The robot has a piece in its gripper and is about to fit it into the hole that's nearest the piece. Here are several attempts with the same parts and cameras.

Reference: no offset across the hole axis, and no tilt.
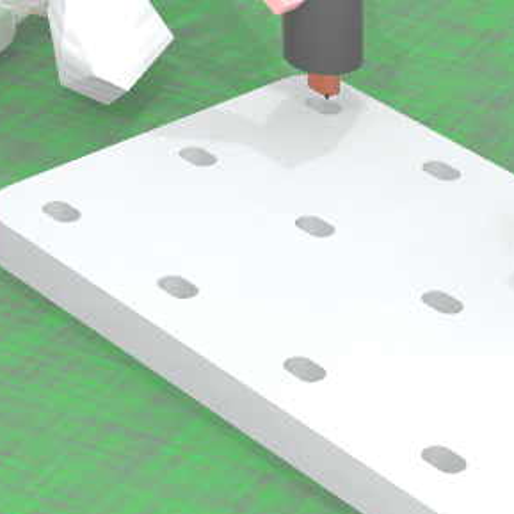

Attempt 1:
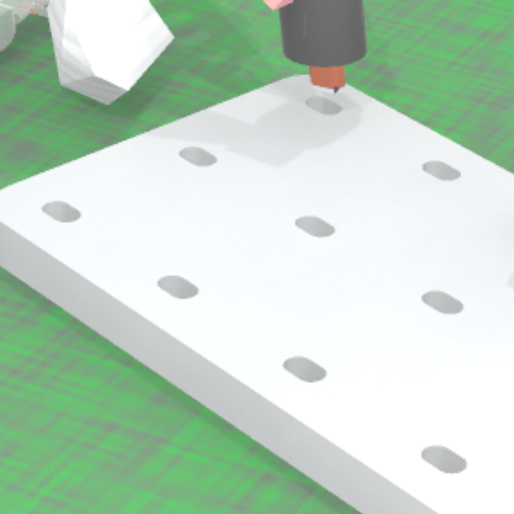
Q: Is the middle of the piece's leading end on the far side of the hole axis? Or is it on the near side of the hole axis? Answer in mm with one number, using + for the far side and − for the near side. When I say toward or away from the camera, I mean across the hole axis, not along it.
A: -1.3
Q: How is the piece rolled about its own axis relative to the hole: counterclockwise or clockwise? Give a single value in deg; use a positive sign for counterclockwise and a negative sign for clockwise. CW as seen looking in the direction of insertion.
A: 16
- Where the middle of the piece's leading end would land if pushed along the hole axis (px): (328, 109)

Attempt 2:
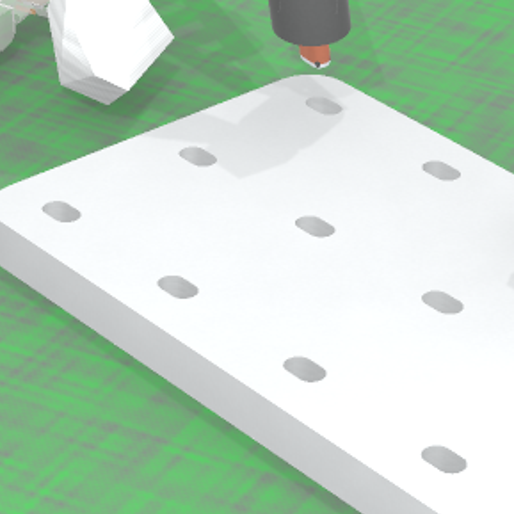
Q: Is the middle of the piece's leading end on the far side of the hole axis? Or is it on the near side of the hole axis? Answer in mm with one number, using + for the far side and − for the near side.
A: 2.9
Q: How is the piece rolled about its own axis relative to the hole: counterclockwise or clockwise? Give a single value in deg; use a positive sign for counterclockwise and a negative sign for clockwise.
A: -5
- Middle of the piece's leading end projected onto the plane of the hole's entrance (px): (316, 98)

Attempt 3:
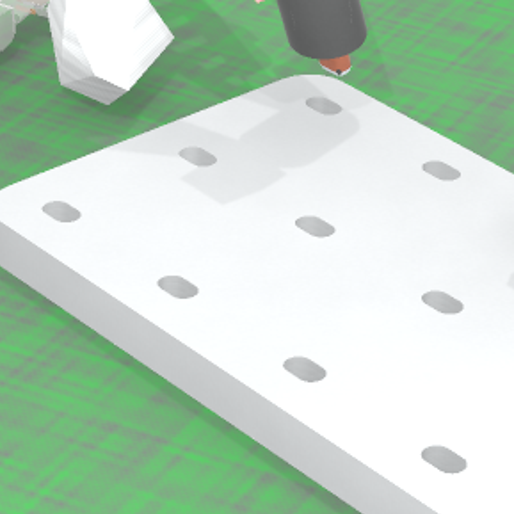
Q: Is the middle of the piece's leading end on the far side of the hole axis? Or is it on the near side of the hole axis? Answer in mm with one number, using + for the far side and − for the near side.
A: -0.7
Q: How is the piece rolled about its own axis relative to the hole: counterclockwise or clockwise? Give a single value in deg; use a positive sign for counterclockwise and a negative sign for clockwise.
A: 0
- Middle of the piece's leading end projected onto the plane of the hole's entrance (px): (336, 107)

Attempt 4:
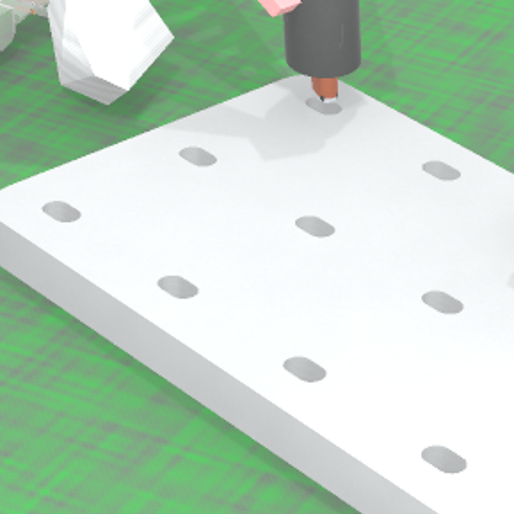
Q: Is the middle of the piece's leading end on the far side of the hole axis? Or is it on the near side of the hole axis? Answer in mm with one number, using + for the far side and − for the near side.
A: 1.9
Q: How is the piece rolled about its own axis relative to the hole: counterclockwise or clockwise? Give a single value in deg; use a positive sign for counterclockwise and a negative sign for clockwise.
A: -21
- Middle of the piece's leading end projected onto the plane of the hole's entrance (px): (325, 101)

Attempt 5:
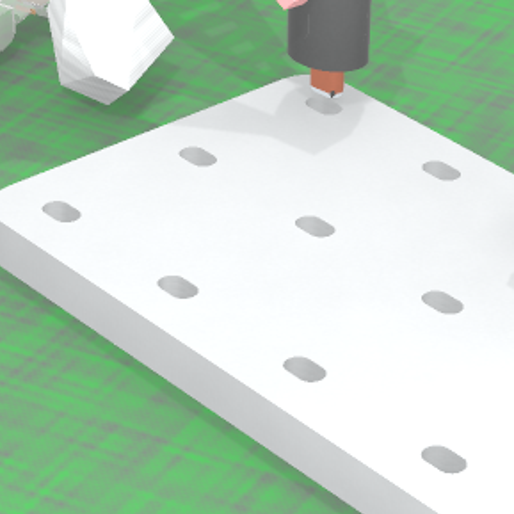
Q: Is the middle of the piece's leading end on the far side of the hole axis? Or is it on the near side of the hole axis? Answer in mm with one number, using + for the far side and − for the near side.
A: 2.8
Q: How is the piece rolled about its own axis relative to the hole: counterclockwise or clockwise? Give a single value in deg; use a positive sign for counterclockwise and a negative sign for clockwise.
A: 8
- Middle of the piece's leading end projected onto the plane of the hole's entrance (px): (326, 99)

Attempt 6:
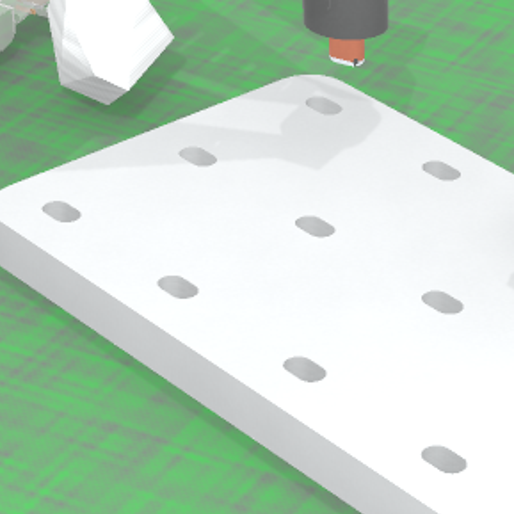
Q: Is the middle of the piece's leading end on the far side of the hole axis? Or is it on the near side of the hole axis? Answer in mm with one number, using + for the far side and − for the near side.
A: 0.2
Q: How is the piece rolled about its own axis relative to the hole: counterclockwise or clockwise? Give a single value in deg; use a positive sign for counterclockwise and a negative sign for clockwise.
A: 19
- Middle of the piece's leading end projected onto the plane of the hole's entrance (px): (347, 105)

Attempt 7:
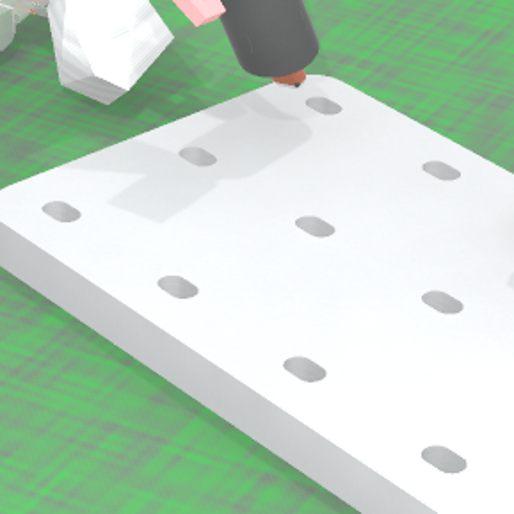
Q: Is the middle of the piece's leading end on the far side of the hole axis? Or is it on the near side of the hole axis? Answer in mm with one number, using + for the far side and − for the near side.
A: -3.5
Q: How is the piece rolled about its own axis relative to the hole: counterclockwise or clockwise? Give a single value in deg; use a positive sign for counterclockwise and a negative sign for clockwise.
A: 16
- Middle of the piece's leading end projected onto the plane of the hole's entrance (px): (291, 114)
